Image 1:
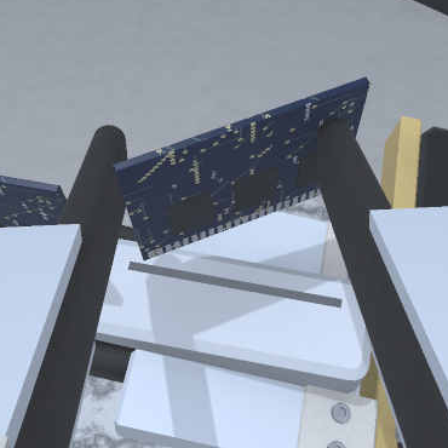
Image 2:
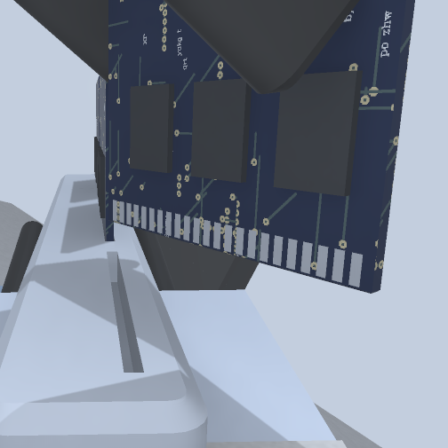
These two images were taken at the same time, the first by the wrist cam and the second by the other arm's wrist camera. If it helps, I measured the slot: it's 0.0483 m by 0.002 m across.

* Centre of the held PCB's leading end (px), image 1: (244, 220)
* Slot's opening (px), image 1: (233, 284)
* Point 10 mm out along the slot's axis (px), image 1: (233, 268)
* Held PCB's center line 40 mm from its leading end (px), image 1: (245, 127)
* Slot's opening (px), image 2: (119, 293)
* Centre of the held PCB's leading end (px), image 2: (210, 247)
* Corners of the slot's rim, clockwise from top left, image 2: (106, 251), (117, 251), (144, 372), (123, 372)
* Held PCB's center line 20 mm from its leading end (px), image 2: (216, 101)
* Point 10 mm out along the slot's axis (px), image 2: (119, 225)
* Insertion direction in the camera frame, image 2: [0.01, 0.97, 0.23]
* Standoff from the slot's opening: 6.7 mm
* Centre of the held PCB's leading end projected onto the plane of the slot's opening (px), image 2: (208, 292)
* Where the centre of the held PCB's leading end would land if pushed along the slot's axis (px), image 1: (244, 231)
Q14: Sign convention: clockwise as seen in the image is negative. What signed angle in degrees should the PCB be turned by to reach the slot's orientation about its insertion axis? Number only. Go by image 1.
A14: -33
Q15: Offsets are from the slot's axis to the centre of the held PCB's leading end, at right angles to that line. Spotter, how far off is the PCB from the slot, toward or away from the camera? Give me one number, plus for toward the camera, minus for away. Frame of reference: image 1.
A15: -12.6 mm
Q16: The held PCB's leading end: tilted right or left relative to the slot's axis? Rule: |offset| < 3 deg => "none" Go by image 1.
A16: none
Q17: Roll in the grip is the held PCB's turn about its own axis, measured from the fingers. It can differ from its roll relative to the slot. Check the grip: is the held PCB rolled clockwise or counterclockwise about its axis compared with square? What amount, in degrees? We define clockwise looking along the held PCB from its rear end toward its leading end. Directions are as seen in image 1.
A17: Counterclockwise, 19 deg
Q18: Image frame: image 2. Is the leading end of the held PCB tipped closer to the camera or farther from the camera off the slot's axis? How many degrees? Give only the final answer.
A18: 0 deg
